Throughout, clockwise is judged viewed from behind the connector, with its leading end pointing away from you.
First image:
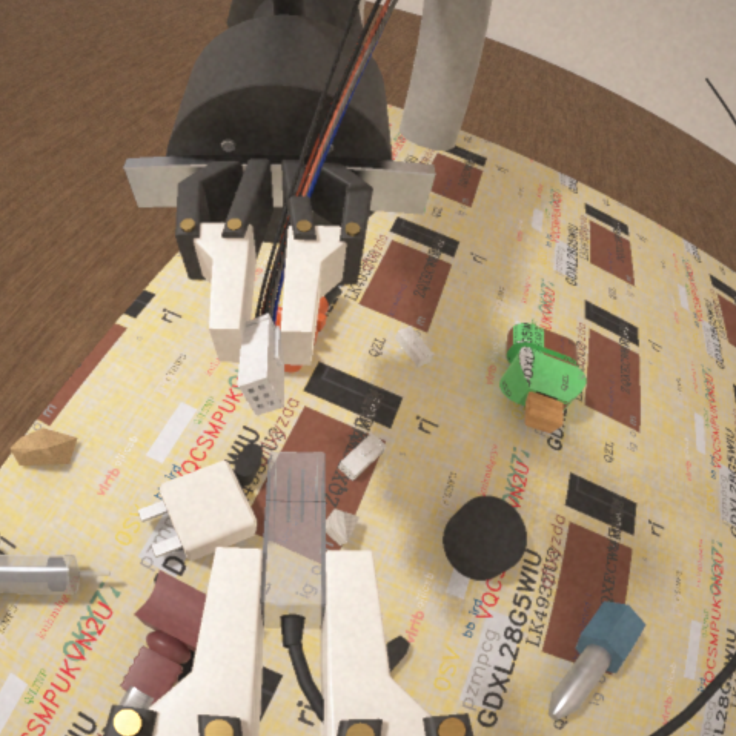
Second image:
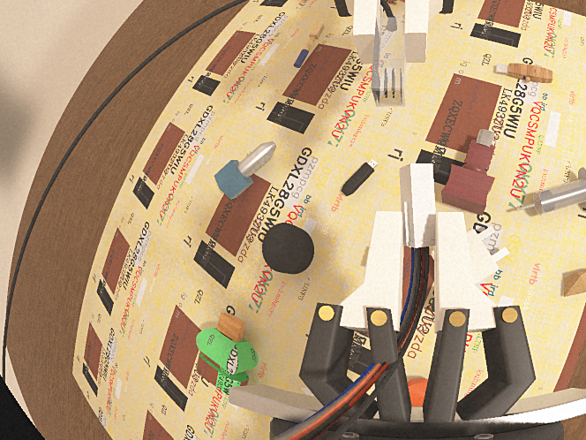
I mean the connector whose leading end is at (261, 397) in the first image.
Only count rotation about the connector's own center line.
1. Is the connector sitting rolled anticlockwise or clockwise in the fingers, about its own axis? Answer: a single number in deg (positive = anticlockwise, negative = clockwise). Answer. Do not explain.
-22.7
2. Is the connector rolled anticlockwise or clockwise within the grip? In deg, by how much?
22.7° clockwise
